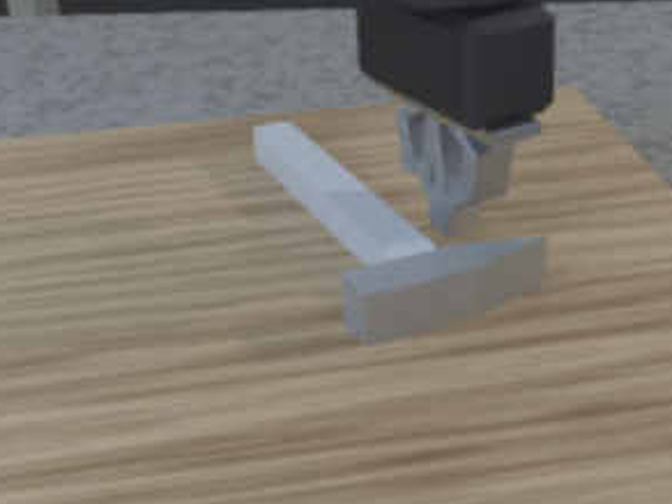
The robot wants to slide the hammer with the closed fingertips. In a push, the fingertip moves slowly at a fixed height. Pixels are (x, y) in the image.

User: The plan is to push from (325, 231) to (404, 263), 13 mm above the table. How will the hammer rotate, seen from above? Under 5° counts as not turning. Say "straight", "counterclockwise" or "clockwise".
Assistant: clockwise
